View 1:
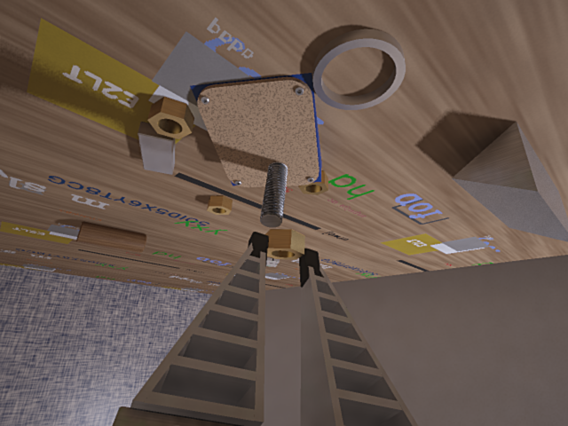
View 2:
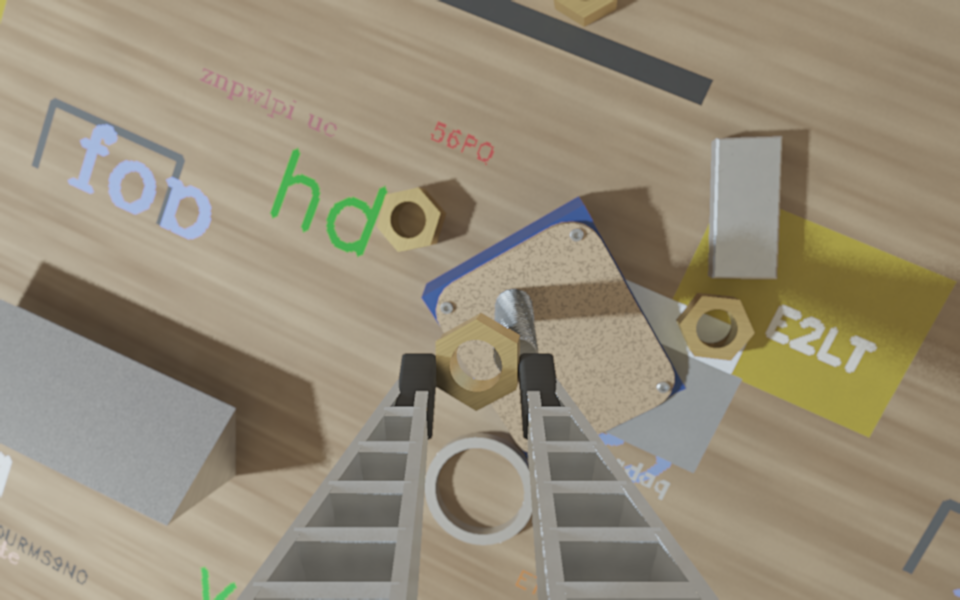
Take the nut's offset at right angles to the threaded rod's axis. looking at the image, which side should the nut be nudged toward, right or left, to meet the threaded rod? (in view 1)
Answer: left
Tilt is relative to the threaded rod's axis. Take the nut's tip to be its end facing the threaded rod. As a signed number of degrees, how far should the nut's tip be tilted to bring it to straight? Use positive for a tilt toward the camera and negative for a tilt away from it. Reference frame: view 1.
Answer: -12.4°
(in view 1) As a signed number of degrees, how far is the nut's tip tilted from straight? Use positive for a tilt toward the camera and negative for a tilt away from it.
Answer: +12.4°
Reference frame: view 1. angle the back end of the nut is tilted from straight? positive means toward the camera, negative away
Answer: -12.4°
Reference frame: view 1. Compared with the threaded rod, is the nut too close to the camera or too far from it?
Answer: Too far
